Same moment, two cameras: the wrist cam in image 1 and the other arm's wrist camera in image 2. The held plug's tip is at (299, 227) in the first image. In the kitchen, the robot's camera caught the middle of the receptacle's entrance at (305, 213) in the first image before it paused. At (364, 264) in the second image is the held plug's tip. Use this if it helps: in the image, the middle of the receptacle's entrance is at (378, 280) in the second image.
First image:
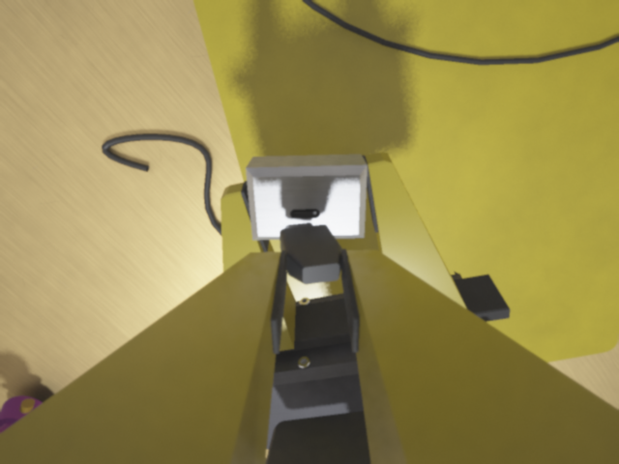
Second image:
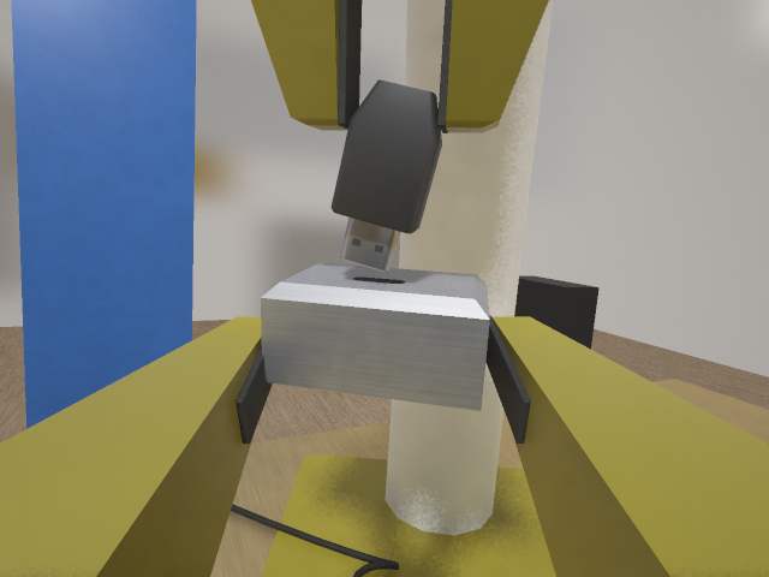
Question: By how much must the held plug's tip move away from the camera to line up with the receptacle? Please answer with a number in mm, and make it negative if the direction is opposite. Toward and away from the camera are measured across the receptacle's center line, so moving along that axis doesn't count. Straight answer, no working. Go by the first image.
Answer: -2.9
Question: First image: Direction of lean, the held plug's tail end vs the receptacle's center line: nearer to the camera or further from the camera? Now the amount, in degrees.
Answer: 1 deg nearer
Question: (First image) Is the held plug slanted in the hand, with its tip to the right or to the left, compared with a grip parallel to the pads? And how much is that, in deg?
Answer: 12 deg left
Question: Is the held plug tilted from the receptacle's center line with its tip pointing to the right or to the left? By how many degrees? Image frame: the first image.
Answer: 12 deg left
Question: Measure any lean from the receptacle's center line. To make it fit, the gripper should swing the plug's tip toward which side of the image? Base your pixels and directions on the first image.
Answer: Right
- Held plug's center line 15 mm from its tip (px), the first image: (310, 250)
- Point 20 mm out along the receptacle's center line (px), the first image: (304, 244)
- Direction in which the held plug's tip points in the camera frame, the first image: [-0.21, -0.39, 0.90]
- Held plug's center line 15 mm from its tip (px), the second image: (388, 169)
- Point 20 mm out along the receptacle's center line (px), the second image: (383, 153)
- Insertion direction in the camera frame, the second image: [-0.04, 0.97, 0.22]
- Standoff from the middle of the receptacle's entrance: 3.0 mm
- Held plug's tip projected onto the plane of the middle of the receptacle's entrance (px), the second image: (364, 283)
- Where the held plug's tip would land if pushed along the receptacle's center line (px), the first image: (299, 222)
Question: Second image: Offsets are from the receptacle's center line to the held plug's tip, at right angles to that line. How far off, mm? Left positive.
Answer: 2.3 mm
